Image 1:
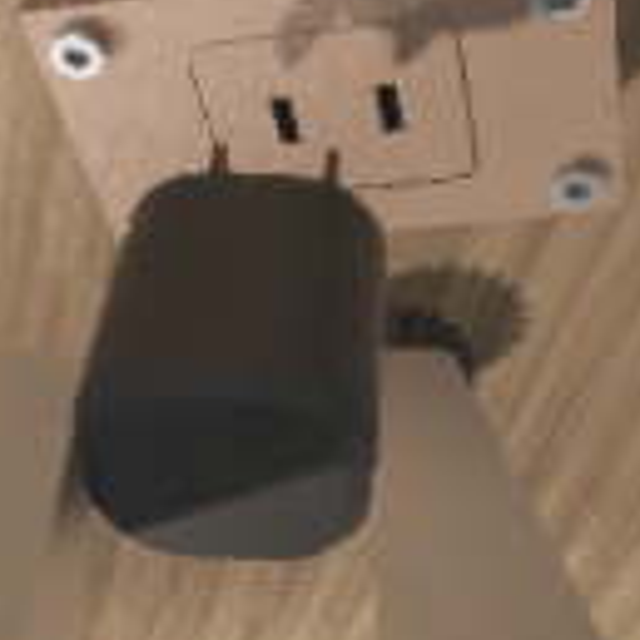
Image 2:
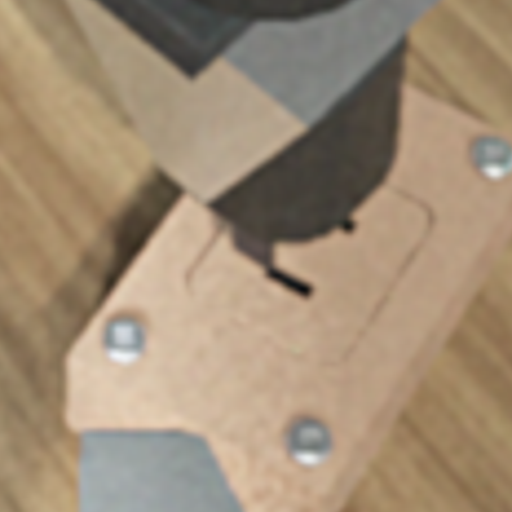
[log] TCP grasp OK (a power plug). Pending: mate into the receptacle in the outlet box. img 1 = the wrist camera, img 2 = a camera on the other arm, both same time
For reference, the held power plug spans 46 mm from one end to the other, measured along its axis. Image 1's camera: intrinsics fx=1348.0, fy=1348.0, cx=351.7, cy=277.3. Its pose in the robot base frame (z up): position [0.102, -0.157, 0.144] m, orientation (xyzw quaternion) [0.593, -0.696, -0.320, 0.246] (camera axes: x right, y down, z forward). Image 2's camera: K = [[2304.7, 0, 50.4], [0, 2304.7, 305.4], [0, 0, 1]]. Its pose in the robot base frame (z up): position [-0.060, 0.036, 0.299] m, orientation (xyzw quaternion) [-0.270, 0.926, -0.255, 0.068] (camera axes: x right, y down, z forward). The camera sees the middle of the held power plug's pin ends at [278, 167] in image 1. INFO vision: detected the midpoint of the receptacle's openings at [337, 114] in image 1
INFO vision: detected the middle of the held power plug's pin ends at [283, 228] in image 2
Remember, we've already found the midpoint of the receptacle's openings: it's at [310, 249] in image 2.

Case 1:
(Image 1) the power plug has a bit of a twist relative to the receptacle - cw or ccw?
cw
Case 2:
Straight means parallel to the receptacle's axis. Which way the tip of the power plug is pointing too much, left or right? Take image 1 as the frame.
It points too much to the right.
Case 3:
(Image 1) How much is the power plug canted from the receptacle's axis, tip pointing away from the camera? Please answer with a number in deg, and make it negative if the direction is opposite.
5
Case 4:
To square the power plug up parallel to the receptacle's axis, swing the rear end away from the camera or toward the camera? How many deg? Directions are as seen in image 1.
5° away
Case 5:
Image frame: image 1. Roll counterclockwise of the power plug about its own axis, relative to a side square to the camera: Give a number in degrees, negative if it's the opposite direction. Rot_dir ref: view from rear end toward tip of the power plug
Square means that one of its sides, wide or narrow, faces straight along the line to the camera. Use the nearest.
11
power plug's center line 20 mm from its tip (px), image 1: [256, 286]
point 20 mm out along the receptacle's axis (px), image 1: [328, 234]
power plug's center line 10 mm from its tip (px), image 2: [283, 186]
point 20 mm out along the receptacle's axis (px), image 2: [326, 170]
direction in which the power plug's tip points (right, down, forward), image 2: [0.08, 0.53, 0.84]
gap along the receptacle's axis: 11 mm
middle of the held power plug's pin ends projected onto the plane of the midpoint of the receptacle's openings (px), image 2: [275, 270]
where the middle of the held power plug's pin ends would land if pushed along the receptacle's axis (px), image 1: [285, 104]
